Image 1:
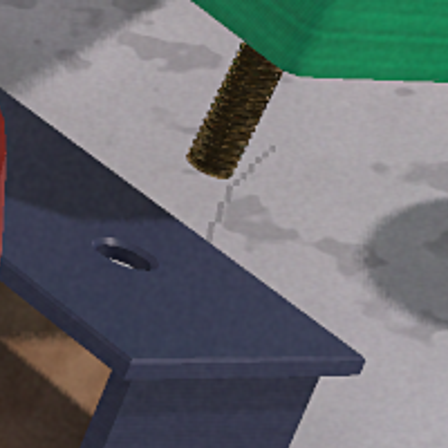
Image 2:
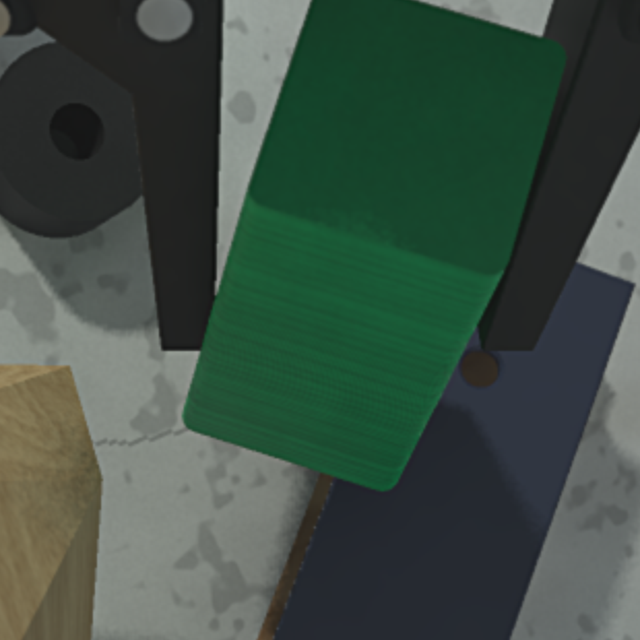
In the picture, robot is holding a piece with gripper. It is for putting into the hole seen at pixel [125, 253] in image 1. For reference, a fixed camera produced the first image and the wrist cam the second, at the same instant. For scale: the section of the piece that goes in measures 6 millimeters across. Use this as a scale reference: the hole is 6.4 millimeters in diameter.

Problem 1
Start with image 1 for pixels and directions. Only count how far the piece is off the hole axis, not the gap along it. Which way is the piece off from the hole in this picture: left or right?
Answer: right

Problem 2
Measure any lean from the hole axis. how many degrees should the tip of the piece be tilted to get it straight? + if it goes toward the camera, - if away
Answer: +2°

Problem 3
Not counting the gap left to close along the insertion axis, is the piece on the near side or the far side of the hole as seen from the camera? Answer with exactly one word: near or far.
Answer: far

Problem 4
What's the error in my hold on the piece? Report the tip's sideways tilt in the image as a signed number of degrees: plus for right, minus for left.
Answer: -4°
